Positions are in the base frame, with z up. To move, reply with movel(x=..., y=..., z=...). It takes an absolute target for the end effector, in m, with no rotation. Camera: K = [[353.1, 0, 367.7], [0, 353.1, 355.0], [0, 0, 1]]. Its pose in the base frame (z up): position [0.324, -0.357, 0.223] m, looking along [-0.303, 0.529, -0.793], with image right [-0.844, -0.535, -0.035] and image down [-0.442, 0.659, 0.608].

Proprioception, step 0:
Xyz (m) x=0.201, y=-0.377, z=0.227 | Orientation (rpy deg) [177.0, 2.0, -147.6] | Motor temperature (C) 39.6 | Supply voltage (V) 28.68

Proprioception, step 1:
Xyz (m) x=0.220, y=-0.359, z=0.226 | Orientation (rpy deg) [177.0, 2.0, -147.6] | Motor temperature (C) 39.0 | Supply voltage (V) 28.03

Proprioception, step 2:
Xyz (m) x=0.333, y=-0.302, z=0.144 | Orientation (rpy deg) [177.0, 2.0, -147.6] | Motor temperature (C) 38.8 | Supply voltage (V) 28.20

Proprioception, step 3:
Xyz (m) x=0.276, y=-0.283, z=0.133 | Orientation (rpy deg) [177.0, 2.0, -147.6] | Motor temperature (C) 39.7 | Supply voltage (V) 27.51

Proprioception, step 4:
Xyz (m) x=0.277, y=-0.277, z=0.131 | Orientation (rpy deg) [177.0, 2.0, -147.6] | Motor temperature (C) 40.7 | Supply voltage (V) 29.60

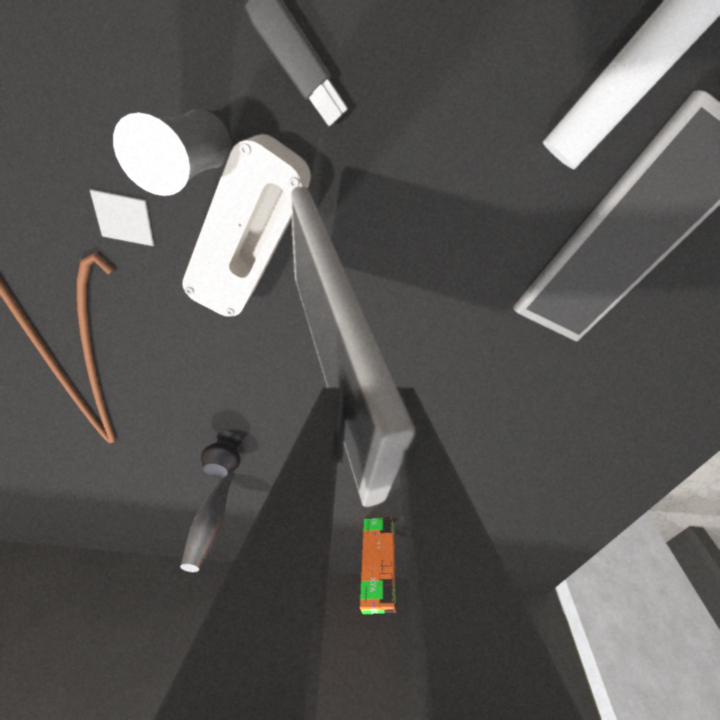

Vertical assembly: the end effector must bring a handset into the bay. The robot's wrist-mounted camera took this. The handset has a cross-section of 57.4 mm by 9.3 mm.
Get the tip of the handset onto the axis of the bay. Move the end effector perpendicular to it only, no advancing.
movel(x=0.300, y=-0.263, z=0.131)
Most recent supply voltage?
29.60 V
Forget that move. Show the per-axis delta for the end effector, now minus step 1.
x=0.057, y=0.082, z=-0.095
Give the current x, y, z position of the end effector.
x=0.277, y=-0.277, z=0.131
